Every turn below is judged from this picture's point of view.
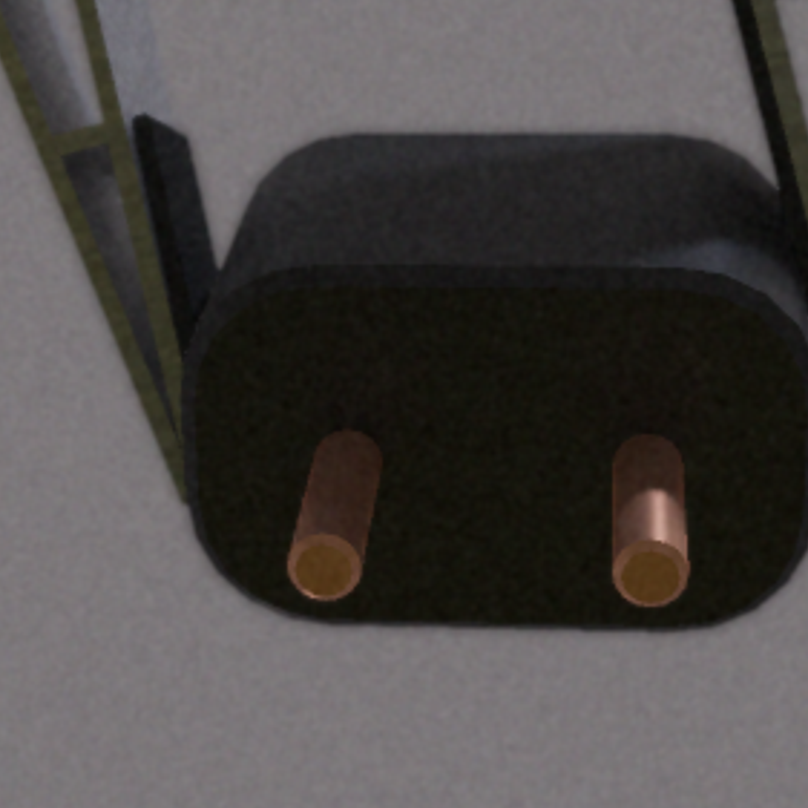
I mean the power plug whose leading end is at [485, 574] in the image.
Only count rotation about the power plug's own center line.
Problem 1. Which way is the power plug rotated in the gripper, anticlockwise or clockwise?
Clockwise
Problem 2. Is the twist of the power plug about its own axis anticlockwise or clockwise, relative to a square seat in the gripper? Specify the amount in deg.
15.9° clockwise
